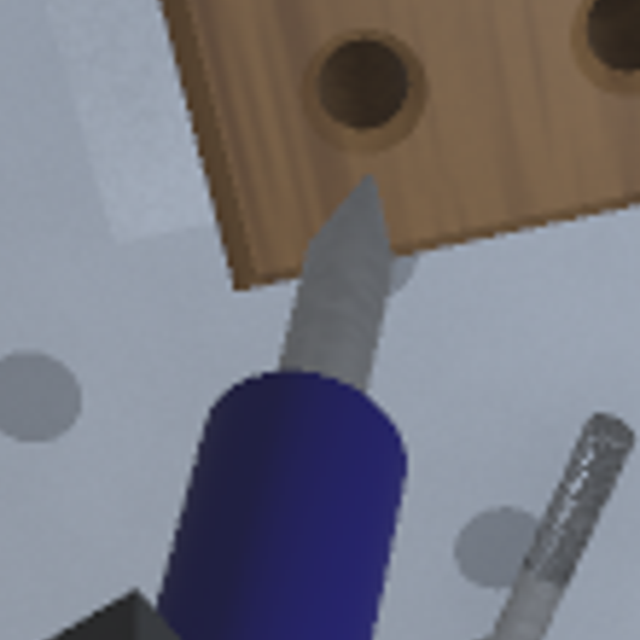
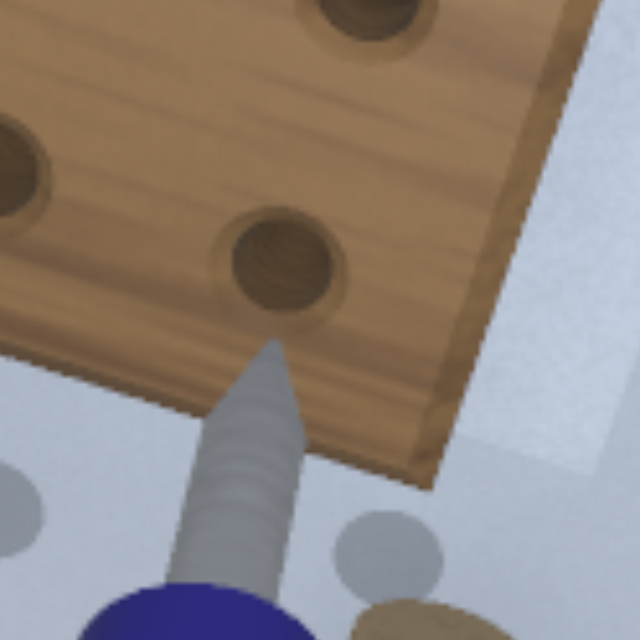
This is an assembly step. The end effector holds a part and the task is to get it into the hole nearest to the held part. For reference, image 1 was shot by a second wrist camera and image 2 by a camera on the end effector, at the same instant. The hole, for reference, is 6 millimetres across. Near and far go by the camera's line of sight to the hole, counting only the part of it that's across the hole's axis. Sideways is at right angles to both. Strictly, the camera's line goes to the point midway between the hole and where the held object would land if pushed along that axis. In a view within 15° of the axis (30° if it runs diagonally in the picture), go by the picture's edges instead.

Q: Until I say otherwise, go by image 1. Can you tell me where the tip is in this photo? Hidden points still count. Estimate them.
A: (369, 180)
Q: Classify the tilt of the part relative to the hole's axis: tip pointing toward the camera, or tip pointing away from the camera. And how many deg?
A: 8° toward
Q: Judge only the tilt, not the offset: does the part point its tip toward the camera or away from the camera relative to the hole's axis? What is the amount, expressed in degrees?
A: 8° toward
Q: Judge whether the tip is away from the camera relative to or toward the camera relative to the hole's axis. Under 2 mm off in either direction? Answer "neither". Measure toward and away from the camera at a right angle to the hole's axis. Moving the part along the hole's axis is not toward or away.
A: neither
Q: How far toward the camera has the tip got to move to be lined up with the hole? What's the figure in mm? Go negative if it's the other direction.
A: +1.6
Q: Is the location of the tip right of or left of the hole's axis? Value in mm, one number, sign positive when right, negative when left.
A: -0.4
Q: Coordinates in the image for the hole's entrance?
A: (364, 92)
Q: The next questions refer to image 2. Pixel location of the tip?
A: (274, 345)
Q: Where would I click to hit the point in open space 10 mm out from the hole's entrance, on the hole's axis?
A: (245, 337)
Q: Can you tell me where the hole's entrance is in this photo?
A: (278, 272)
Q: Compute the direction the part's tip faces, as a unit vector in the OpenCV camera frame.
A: [-0.04, -0.58, 0.81]
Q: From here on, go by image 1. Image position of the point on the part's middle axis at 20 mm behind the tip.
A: (320, 389)
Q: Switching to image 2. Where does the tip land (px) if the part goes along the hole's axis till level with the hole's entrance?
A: (301, 288)
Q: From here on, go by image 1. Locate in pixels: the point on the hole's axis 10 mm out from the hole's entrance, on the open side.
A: (373, 165)
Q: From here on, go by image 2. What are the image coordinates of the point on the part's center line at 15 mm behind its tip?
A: (235, 525)
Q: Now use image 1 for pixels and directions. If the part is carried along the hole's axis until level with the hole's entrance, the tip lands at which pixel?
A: (361, 117)
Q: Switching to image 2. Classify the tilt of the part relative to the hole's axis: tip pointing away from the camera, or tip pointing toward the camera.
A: Toward
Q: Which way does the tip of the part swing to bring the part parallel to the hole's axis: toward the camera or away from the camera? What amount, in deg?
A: 12° away
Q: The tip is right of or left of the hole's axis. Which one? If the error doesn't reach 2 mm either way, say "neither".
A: neither
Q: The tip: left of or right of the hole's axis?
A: Right
